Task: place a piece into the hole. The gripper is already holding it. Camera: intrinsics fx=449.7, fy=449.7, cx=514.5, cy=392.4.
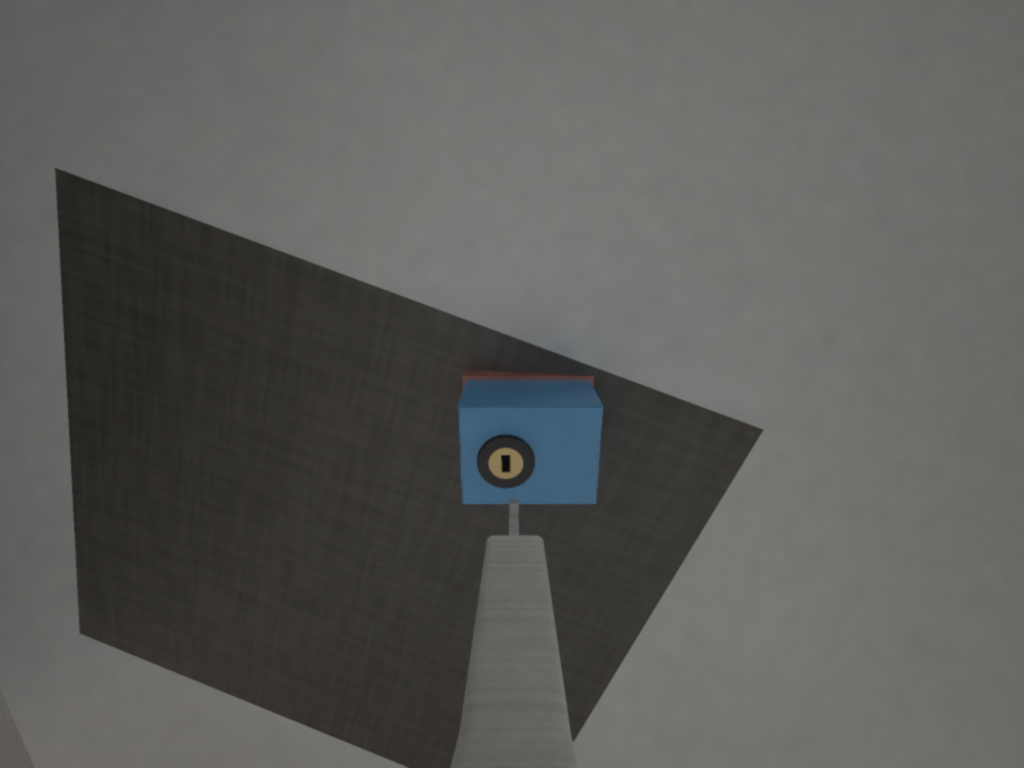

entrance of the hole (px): [505, 463]
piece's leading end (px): [513, 502]
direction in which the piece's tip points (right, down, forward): [0.00, -0.33, 0.94]
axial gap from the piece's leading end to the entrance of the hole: 24.2 mm
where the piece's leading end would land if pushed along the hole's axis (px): [513, 464]
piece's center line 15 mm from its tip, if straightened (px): [513, 532]
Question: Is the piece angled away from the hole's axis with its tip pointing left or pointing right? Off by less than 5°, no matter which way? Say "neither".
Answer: neither
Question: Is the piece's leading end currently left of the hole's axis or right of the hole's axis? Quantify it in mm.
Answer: right, 2.9 mm
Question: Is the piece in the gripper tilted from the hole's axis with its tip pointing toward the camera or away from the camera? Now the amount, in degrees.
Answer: 0°
